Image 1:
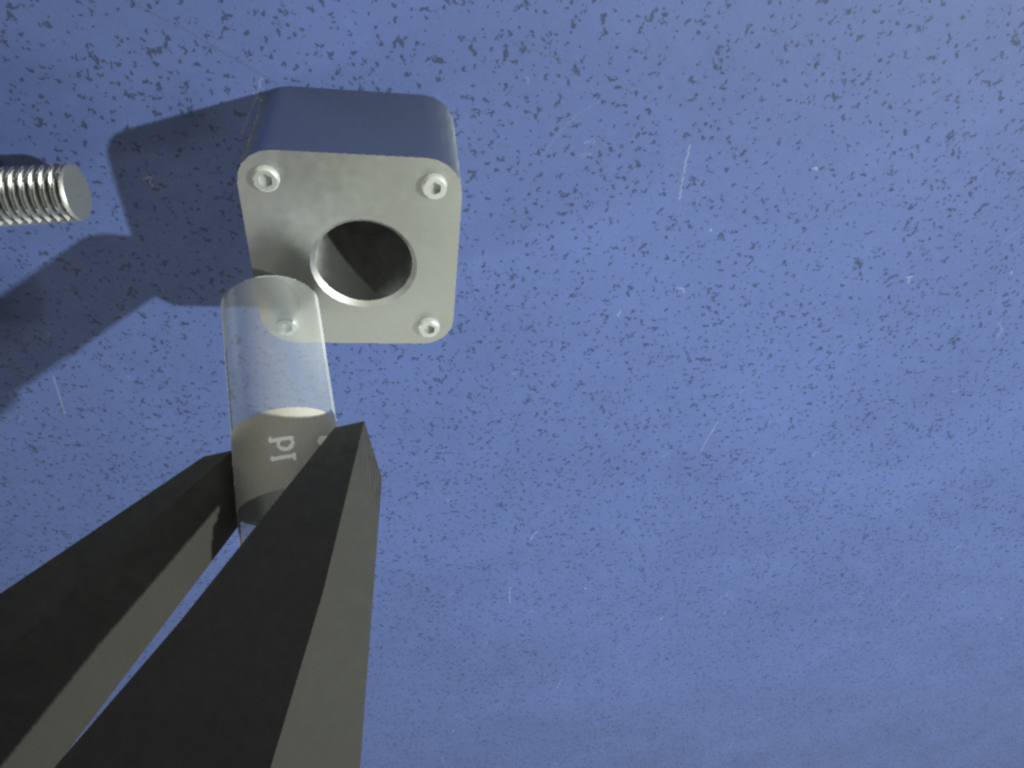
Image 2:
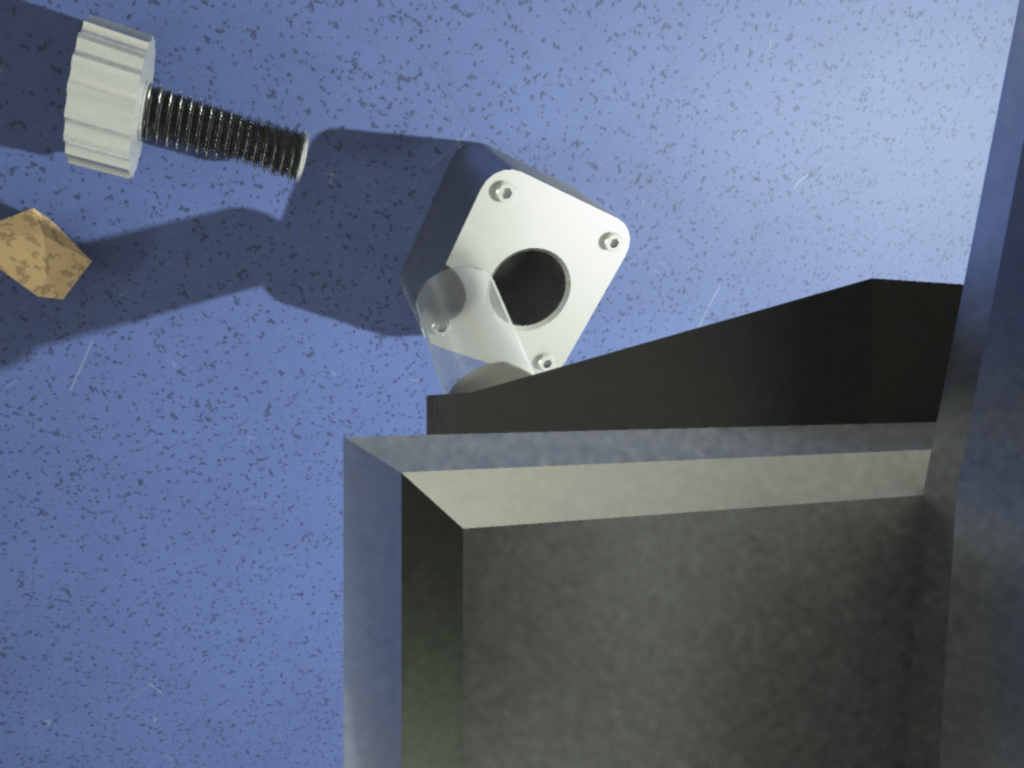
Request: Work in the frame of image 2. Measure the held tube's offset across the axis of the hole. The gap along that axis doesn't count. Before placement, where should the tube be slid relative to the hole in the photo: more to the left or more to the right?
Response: It should be slid more to the right.

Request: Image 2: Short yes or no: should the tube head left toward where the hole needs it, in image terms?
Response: No

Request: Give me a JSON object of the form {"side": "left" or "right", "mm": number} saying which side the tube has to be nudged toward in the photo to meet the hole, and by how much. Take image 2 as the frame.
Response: {"side": "right", "mm": 19.9}

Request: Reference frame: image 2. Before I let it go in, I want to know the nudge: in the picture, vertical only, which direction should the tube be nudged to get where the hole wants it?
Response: Down

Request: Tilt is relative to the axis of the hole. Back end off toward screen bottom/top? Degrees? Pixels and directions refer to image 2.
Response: Toward screen bottom, 20°

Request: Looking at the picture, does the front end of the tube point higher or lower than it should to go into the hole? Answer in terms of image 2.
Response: higher

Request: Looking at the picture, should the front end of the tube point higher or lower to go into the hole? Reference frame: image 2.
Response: lower
